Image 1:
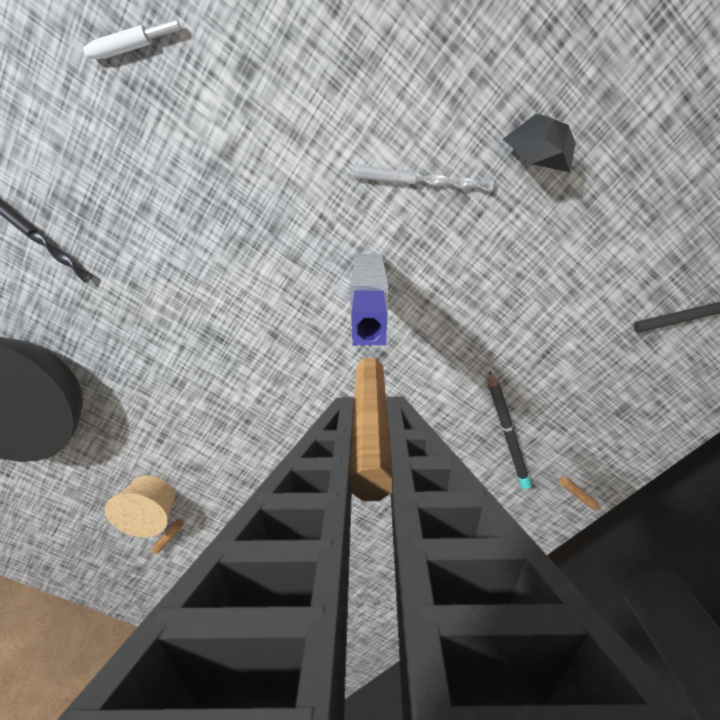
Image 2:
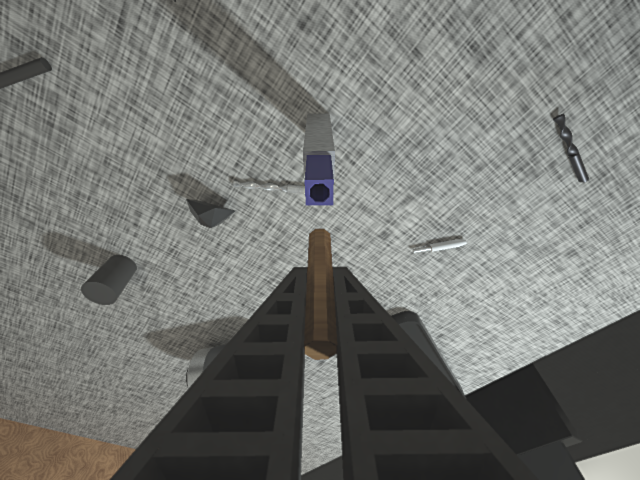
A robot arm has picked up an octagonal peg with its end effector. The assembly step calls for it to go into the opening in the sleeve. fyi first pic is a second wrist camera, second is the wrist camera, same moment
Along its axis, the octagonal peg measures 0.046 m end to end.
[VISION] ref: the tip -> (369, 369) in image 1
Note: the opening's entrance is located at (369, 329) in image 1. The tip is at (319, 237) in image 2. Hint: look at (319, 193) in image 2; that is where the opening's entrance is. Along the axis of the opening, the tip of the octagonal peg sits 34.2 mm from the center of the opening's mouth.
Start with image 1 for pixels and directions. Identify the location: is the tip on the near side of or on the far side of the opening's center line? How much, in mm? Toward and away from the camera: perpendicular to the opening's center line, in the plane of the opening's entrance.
0.4 mm to the near side

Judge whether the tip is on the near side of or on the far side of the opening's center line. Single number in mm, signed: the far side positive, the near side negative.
-0.4

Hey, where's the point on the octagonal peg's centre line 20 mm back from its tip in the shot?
(370, 407)

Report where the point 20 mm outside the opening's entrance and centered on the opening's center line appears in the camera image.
(369, 351)

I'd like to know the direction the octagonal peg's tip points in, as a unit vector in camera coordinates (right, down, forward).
[-0.01, -0.43, 0.90]

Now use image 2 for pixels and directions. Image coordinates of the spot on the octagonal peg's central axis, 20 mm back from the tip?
(320, 275)

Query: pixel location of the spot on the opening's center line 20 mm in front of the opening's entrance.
(319, 215)

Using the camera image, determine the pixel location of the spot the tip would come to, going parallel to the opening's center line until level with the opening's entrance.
(319, 193)

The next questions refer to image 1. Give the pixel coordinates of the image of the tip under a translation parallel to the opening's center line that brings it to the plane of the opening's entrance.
(369, 328)
